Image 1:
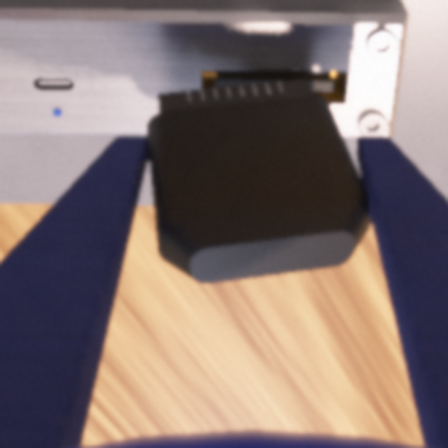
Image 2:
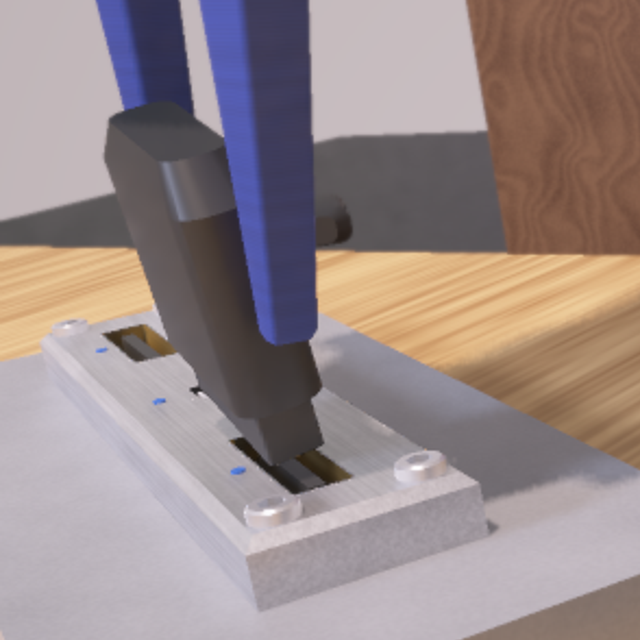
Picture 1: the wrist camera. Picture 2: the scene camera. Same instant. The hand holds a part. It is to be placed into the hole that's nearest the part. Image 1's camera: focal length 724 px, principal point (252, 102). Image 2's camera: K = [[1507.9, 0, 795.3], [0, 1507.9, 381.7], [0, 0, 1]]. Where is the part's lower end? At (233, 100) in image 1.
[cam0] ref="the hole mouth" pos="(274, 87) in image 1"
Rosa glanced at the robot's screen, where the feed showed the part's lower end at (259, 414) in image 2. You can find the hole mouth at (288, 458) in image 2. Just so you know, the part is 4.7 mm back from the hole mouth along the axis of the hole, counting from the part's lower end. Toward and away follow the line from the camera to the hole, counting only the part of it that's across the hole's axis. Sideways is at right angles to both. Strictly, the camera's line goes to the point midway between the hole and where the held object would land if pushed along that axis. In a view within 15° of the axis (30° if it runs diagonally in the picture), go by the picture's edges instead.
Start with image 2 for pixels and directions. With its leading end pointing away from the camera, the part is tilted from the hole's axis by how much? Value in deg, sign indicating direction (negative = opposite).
12

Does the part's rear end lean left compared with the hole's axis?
yes

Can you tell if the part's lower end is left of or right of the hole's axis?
left

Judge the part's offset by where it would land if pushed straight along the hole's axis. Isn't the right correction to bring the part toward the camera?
Yes

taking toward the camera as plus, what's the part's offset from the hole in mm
-8.3 mm
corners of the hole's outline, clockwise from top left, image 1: (200, 69), (349, 71), (346, 104), (200, 102)
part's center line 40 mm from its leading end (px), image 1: (270, 245)
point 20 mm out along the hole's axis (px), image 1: (276, 138)
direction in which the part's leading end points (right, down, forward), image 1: [-0.17, -0.60, 0.78]
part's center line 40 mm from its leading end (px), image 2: (172, 150)
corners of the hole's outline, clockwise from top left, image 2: (228, 440), (283, 425), (354, 477), (293, 495)
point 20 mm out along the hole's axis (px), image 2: (257, 319)
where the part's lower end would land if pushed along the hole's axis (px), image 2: (266, 445)
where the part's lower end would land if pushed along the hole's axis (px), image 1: (234, 89)
